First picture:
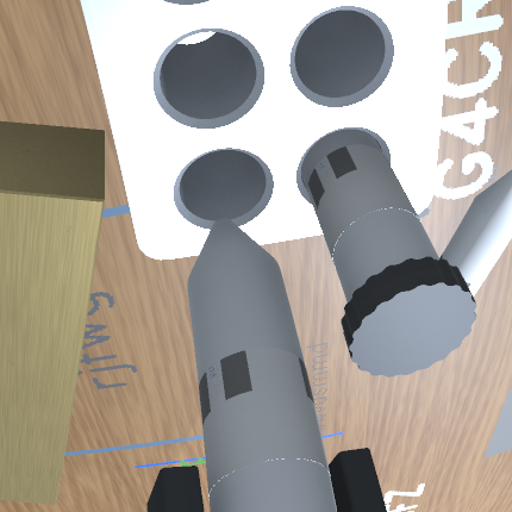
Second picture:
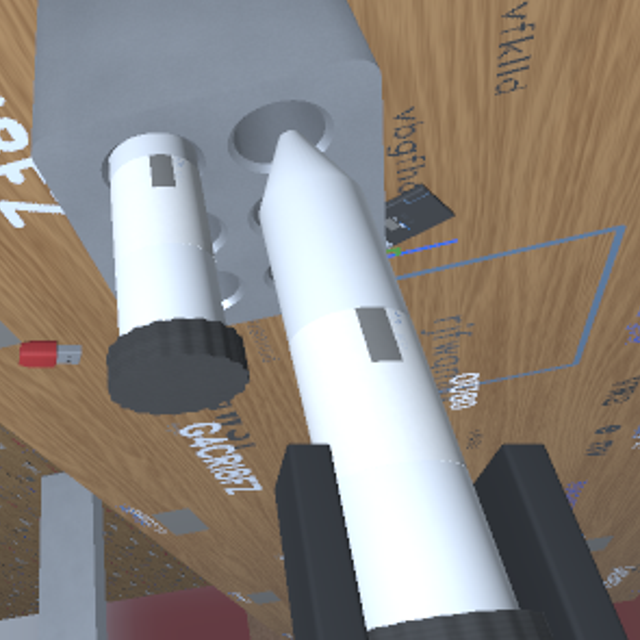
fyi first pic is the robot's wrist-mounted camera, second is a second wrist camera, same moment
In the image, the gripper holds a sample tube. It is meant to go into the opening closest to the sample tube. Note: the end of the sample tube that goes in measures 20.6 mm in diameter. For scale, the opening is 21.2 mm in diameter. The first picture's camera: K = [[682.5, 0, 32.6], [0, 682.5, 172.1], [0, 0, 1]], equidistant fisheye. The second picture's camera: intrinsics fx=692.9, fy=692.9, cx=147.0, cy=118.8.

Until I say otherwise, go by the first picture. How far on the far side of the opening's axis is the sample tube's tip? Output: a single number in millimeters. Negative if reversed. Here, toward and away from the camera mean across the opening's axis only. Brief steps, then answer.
The first picture: tip at (222, 226), opening at (223, 190)
The second picture: tip at (290, 138), opening at (280, 138)
Let g be the gap along the axis, d the offset away from the first picture's camera, and s the offset to the right in the first picture
s ≈ -2.0 mm
In the first picture it looks 8.1 mm out along the axis: 0.62 g + 0.79 d + 0.01 s = 8.1
In the second picture it looks 0.5 mm out along the axis: 0.76 g - 0.65 d + 0.01 s = 0.5
Solving: g = 5.7 mm, d = 5.8 mm
Final answer: +5.8
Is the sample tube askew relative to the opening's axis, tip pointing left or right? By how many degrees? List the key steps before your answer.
Tip at (222, 226)
50 mm back along its center line: (256, 400)
If it were straight, that would be at (254, 400)
The difference has a component of 1.5 px right
At about 5.42 px/mm, that's 1.5 / 5.42 = 0.3 mm
Its tail end leans asin(0.3 / 50) = 0° that way
Final answer: 0°
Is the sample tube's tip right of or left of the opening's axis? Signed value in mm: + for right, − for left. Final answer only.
-2.0
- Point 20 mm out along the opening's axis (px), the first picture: (236, 247)
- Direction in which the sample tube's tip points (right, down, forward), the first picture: [0.08, -0.58, 0.81]
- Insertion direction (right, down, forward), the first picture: [0.08, -0.58, 0.81]
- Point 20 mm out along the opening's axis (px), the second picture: (301, 209)
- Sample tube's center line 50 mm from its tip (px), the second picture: (357, 361)
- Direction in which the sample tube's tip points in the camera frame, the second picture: [-0.08, -0.71, 0.70]
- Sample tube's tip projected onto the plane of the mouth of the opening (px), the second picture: (284, 119)
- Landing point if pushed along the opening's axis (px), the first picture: (219, 211)
